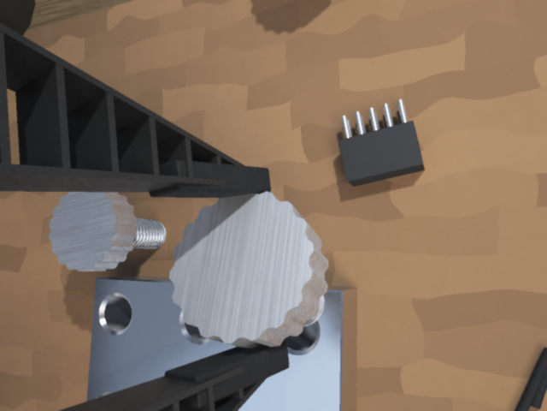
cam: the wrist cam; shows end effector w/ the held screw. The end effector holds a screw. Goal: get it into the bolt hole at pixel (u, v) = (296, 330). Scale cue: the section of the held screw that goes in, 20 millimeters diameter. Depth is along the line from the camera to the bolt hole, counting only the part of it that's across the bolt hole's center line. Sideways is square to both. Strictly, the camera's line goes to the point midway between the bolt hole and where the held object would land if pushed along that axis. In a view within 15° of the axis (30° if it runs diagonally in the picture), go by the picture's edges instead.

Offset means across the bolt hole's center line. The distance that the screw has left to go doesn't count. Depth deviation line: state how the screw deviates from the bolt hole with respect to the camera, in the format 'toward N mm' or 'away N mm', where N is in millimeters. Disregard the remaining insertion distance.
toward 19.6 mm

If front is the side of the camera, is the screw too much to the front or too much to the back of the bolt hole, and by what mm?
Too much to the front, 19.6 mm.

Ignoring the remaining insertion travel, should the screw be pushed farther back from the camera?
Yes.

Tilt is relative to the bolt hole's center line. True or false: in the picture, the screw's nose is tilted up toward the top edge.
False

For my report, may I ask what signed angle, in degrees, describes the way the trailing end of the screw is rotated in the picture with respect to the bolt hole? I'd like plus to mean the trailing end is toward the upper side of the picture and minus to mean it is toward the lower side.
+14°

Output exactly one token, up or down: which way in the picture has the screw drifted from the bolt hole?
up

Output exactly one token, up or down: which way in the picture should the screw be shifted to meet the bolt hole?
down

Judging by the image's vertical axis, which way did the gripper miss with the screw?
Up
